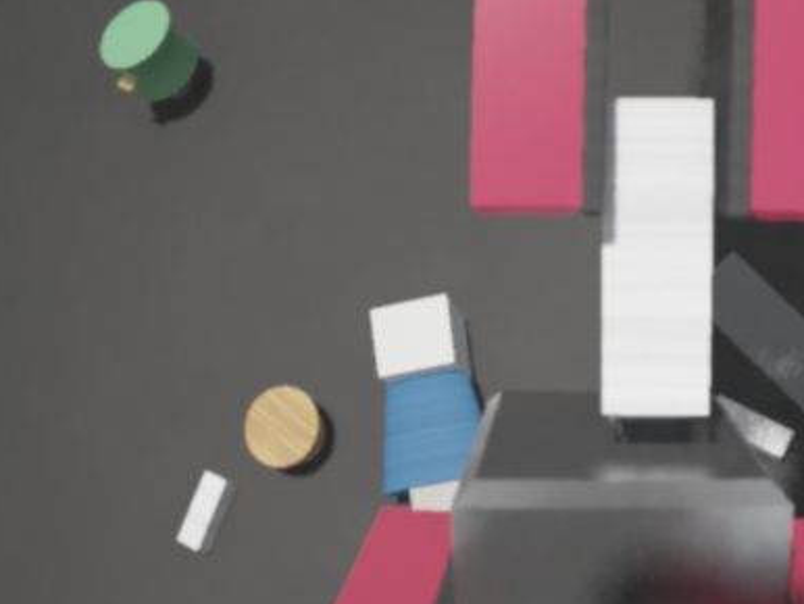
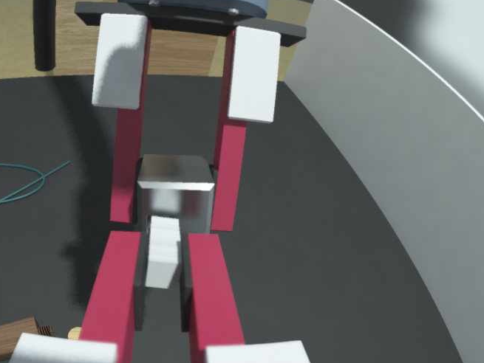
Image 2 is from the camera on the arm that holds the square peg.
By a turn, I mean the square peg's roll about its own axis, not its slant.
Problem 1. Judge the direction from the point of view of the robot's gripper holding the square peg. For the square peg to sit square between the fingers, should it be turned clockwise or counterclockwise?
counterclockwise

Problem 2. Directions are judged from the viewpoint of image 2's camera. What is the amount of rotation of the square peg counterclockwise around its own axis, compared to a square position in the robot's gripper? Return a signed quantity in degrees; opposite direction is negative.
-6

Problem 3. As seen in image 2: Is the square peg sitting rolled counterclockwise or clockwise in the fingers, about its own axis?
clockwise

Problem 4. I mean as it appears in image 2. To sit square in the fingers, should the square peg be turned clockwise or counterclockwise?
counterclockwise

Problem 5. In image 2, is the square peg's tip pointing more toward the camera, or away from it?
away
